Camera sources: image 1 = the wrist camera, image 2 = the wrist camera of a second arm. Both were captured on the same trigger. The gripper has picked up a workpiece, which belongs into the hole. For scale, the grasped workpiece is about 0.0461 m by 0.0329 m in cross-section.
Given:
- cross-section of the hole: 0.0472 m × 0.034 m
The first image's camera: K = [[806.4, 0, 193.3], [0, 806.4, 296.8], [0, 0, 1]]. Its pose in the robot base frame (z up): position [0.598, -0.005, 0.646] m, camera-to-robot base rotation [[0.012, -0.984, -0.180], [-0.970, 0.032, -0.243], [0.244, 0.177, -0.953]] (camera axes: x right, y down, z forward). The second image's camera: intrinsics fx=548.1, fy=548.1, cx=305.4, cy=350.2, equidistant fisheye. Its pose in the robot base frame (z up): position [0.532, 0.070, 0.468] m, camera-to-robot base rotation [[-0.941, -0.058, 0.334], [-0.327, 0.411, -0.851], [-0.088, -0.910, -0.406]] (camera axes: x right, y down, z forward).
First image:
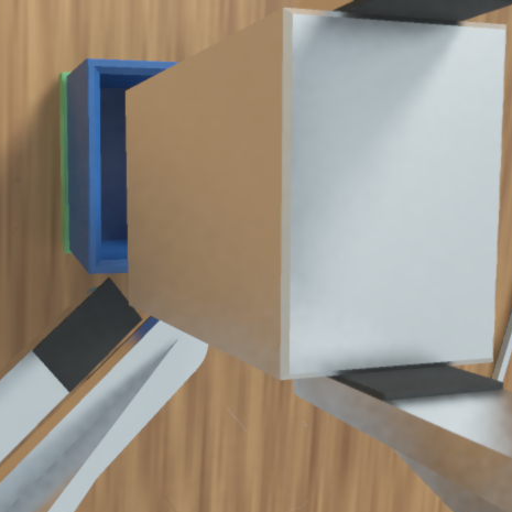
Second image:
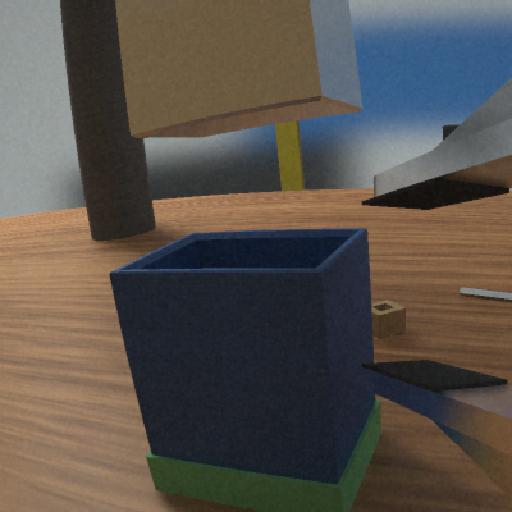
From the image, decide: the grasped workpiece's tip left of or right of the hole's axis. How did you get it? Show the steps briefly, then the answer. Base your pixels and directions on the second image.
Leading end at (251, 121), hole at (243, 247)
Gap along the axis ≈ 31.0 mm
Pushed straight in, it lands at (264, 246)
Its miss has a component of 21.9 px right
Scale that way ≈ 4.02 px/mm
Offset = 21.9 / 4.02 = 5.4 mm
Final answer: Right
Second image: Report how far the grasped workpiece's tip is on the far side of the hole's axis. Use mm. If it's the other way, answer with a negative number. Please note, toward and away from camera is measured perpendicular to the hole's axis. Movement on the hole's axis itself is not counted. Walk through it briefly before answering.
The second image: leading end at (251, 121), hole at (243, 247)
The first image: leading end at (197, 199), hole at (166, 169)
Let g be the gap along the axis, d the offset away from the second image's camera, and s the offset to the right in the second image
s ≈ 5.4 mm
In the second image it looks 29.7 mm out along the axis: 0.98 g + 0.22 d = 29.7
In the first image it looks 7.6 mm out along the axis: 0.21 g + 0.83 d + 0.52 s = 7.6
Solving: g = 30.8 mm, d = -2.0 mm
Final answer: -2.0
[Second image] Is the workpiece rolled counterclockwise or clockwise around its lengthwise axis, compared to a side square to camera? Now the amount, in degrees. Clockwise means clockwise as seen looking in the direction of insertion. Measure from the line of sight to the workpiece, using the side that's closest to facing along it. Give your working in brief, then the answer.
Across its leading end, its midline runs from (173, 137) to (341, 106)
Square to the camera, that would run from (158, 136) to (344, 111)
So it's rolled about 25° clockwise
Final answer: Clockwise, 25°
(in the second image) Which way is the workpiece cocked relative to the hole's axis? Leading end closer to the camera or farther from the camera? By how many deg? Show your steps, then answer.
If it were straight, the workpiece would be seen about 90° from end-on
It's seen about 96° from end-on
Its back end leans 96 - 90 = 6° farther from the camera, so its leading end points closer to the camera
Final answer: Closer, 6°
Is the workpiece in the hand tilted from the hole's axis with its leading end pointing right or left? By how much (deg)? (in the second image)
Right, 1°
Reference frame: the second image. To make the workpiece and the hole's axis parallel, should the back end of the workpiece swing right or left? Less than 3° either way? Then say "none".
none
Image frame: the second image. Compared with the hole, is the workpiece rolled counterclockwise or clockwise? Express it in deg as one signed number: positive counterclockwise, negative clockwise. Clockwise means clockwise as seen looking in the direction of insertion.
0
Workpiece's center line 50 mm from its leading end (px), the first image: (294, 198)
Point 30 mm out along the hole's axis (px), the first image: (195, 172)
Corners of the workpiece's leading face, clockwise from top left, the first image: (128, 96), (261, 100), (260, 294), (131, 300)
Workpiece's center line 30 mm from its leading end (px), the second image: (236, 3)
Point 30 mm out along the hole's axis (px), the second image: (229, 128)
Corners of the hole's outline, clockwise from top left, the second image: (128, 267), (196, 234), (351, 230), (310, 266)
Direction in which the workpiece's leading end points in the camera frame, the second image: [0.12, 0.94, 0.32]
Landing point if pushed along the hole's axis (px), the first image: (167, 192)
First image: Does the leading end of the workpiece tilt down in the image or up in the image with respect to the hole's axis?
Down
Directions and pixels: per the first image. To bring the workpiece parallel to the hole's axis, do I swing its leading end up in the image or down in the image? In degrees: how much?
Up, 4°
